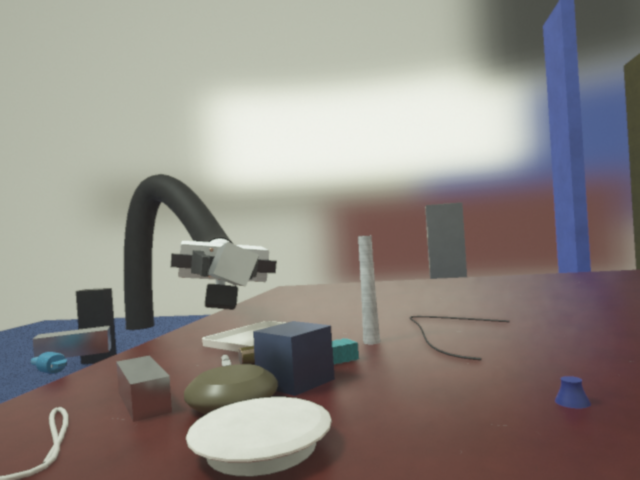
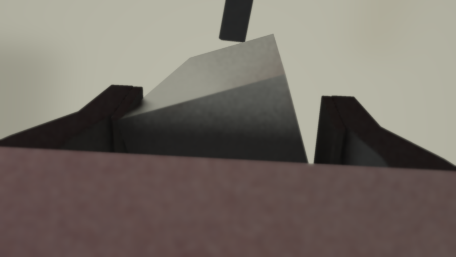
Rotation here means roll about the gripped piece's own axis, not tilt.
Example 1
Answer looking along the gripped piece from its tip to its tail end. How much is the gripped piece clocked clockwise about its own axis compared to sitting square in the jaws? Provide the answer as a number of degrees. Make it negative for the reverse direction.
19
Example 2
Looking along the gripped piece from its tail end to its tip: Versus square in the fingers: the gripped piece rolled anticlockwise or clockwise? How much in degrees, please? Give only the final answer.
19 degrees anticlockwise
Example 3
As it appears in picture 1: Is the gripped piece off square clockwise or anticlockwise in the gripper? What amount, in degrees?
19 degrees clockwise
